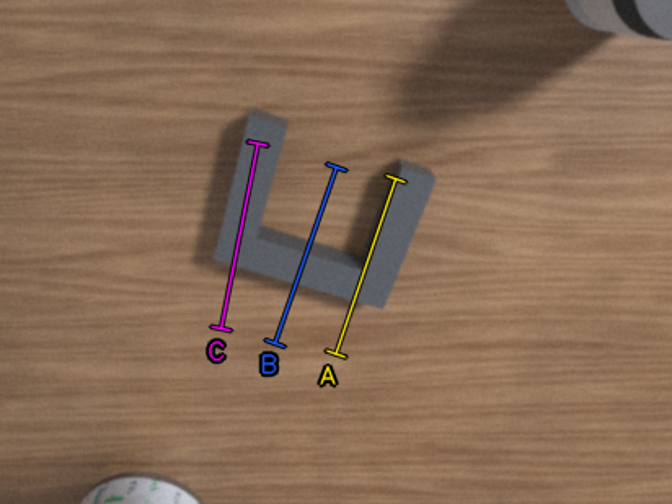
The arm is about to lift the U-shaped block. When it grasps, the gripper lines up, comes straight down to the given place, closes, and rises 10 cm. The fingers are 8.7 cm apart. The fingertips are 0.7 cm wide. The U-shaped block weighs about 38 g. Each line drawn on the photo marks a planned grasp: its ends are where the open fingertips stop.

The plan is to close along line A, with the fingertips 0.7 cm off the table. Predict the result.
A finger hits the U-shaped block on the way in.
